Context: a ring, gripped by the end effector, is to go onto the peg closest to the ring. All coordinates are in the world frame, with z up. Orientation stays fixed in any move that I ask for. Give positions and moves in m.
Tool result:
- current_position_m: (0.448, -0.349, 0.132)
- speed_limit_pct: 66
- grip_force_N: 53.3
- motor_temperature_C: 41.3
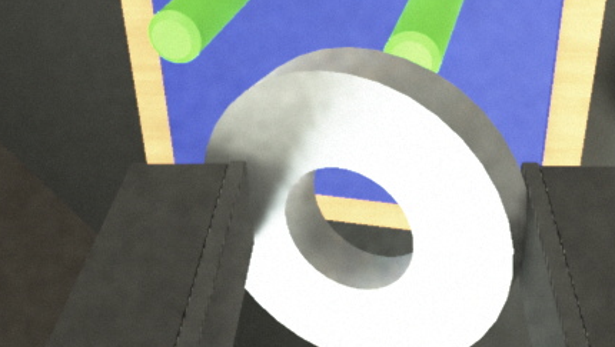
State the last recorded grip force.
53.3 N
